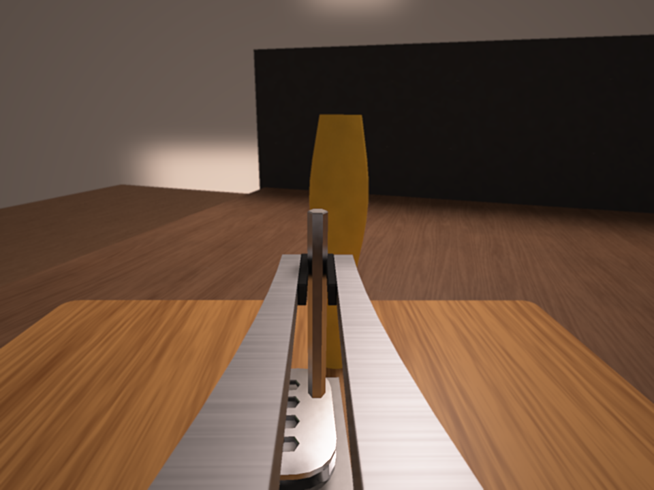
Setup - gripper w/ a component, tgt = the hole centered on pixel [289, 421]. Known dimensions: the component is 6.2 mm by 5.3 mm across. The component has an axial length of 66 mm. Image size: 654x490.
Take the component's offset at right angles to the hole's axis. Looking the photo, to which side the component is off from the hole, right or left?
Right
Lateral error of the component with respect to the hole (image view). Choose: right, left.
Right
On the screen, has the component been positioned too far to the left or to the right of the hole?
It has been positioned too far to the right.
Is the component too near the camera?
Yes
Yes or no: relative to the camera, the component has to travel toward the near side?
No
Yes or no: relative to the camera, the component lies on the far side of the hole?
No
